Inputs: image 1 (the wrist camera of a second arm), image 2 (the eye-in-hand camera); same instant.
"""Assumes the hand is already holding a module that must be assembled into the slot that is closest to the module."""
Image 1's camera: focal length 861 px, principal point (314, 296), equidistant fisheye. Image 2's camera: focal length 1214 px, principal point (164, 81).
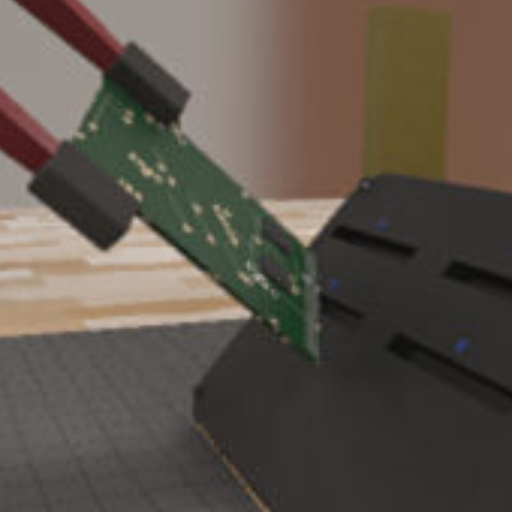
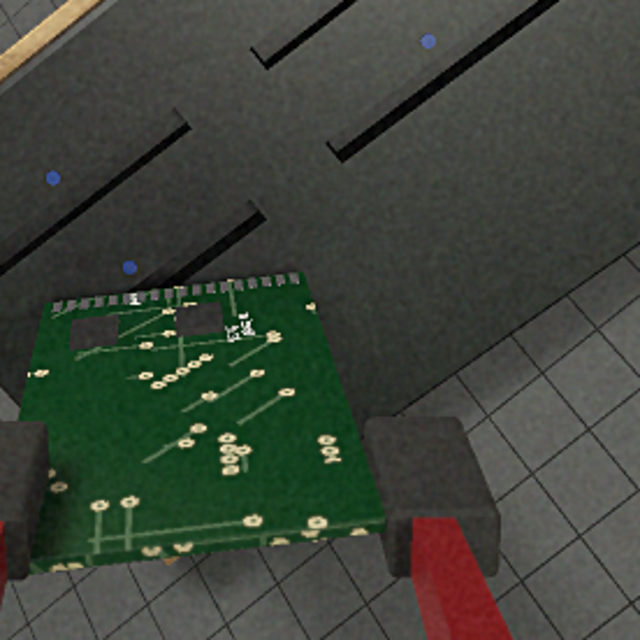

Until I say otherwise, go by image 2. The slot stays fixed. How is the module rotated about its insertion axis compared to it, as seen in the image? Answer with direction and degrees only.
clockwise 32 degrees
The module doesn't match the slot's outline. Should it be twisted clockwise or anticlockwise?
anticlockwise
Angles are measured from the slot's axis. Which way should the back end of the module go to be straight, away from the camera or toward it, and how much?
Away from the camera, 2 degrees.
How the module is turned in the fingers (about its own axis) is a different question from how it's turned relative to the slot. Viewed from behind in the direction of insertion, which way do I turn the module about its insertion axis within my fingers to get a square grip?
Clockwise
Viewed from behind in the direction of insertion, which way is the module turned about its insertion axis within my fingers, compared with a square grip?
Anticlockwise
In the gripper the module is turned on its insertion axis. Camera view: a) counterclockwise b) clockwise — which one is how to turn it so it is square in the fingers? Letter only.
b
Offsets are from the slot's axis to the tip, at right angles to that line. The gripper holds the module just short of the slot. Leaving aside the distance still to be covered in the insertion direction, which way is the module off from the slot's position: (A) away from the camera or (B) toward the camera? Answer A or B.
B
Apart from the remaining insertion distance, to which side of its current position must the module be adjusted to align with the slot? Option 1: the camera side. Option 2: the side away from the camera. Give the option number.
2
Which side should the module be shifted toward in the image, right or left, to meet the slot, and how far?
Left, 3.5 mm
